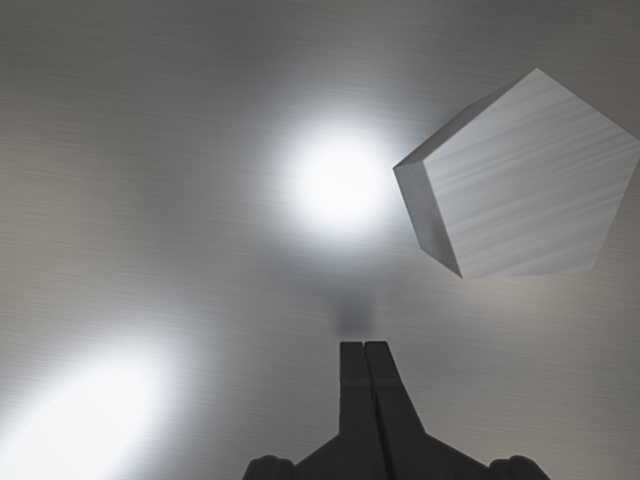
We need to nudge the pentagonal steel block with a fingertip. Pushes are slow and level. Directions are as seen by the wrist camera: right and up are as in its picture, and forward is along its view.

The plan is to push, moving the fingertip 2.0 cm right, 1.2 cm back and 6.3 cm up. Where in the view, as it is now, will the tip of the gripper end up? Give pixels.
(444, 147)

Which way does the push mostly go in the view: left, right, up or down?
up

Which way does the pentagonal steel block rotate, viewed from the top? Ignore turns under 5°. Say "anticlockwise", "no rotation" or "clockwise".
clockwise

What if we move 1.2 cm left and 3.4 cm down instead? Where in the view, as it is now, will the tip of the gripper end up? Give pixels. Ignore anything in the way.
(324, 475)
